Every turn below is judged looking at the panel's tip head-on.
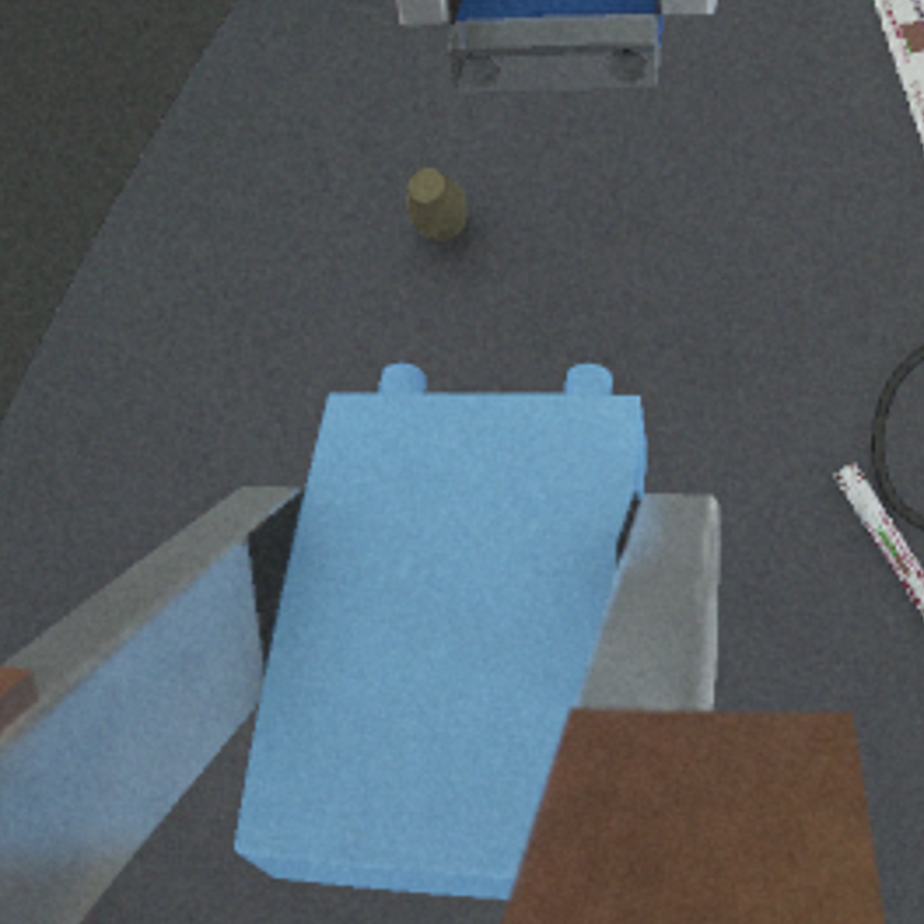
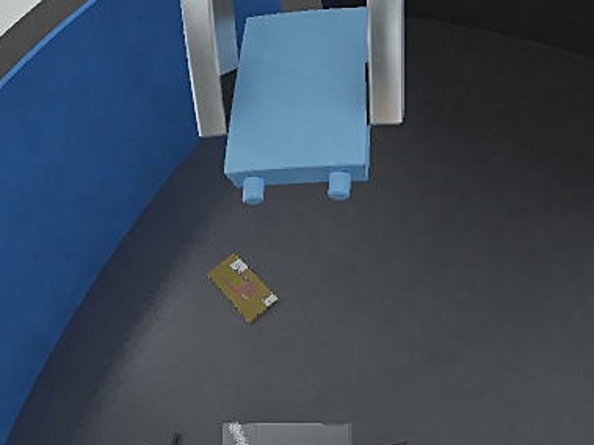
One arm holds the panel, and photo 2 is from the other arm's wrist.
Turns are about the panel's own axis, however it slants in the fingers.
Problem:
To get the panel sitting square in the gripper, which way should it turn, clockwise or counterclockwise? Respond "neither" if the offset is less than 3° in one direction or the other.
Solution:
neither
